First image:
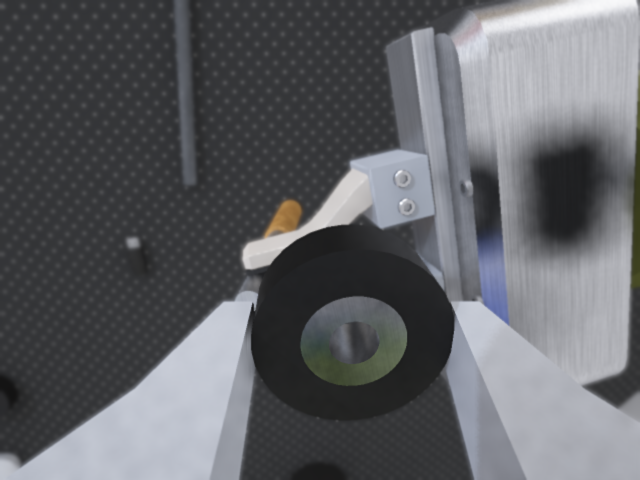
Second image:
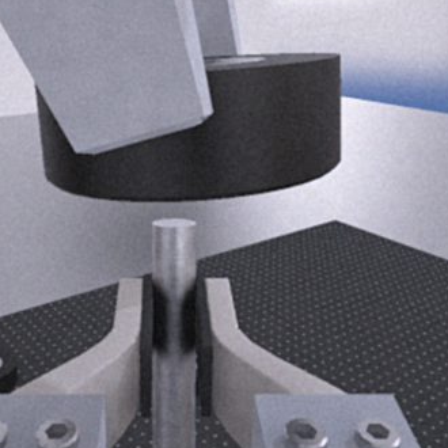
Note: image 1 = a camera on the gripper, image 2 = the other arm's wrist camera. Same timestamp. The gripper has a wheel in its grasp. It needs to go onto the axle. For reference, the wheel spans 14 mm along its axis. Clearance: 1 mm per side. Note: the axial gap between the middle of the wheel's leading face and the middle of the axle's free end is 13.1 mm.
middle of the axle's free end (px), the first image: (249, 304)
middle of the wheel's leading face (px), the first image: (345, 305)
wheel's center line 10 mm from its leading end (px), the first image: (351, 331)
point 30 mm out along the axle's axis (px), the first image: (216, 379)
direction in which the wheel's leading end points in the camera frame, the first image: [-0.07, -0.37, 0.92]
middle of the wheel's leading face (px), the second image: (191, 166)
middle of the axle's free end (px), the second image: (174, 223)
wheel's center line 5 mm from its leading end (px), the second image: (189, 129)
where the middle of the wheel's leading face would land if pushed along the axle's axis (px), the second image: (191, 259)
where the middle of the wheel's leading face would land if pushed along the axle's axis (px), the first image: (345, 280)
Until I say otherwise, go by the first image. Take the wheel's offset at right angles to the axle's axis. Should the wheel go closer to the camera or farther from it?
Farther
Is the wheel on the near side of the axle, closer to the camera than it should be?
Yes
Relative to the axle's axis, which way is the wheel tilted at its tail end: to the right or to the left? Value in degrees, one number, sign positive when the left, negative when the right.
-6
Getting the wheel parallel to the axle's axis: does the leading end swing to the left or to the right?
right
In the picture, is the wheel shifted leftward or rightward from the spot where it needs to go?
It's shifted rightward.
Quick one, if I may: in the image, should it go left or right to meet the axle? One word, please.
left
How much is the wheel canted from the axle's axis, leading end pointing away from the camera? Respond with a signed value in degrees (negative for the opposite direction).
-1
